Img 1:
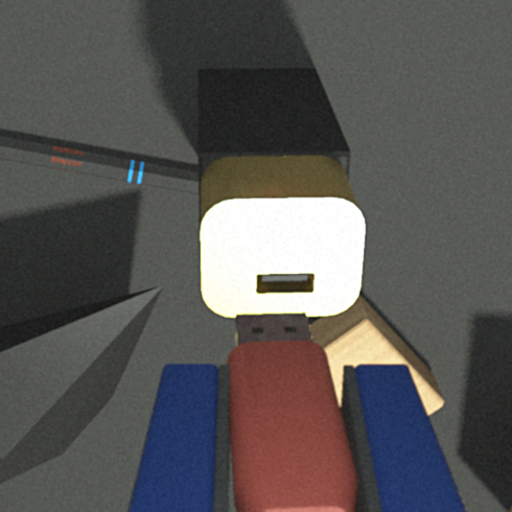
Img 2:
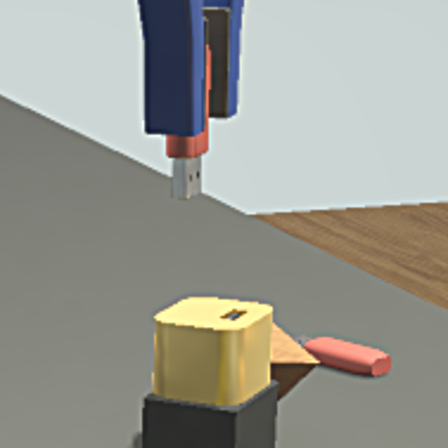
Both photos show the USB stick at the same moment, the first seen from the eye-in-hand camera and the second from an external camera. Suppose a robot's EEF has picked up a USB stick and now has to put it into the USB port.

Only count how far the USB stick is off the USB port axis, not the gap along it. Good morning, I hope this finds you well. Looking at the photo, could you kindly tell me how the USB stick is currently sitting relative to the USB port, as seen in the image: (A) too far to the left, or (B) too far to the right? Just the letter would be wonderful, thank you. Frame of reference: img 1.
A
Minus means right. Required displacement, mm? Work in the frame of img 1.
-3.8 mm
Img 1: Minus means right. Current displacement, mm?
3.8 mm
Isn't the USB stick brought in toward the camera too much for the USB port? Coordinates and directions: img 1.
Yes
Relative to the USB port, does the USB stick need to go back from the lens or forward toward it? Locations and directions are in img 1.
Back from the lens, 14.4 mm.
